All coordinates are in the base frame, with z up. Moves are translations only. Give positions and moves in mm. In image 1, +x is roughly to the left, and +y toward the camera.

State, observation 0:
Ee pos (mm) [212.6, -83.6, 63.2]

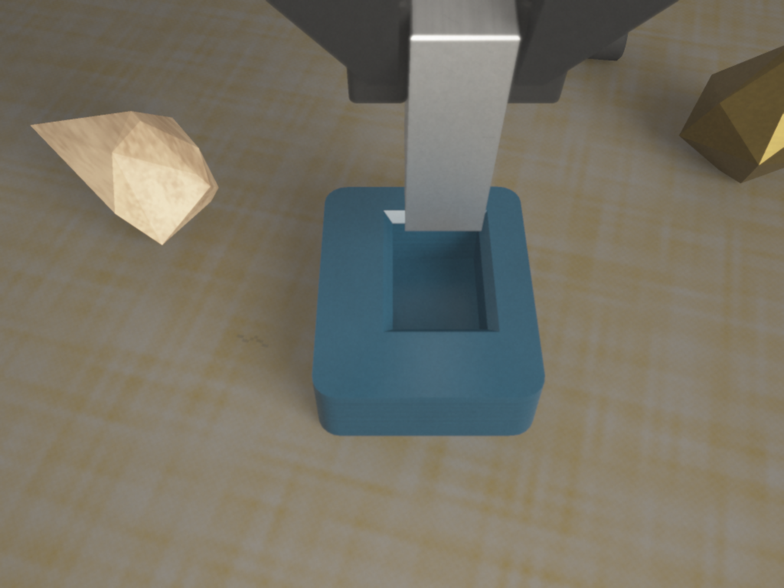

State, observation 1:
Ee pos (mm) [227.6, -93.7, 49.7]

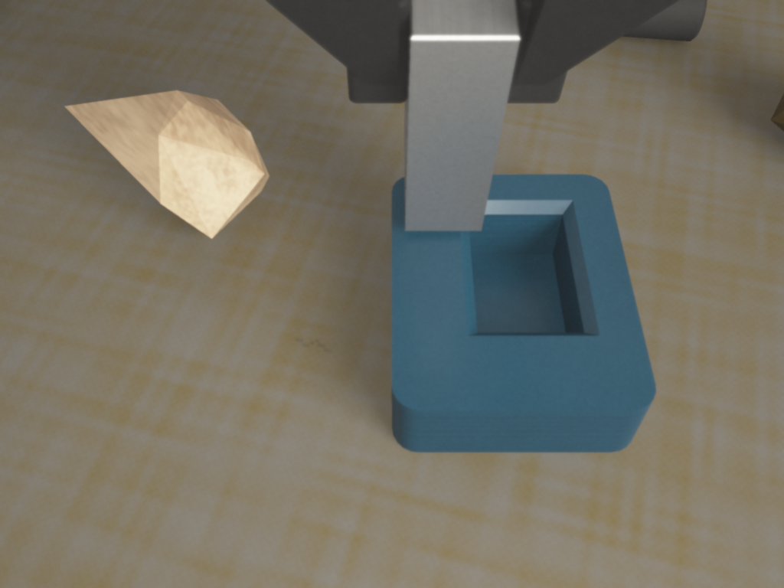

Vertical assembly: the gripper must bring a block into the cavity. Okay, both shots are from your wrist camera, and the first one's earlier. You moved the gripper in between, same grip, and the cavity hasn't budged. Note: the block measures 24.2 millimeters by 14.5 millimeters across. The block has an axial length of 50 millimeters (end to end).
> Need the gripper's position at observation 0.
[212.6, -83.6, 63.2]
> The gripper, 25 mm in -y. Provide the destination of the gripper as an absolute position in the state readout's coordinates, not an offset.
[227.6, -118.7, 49.7]
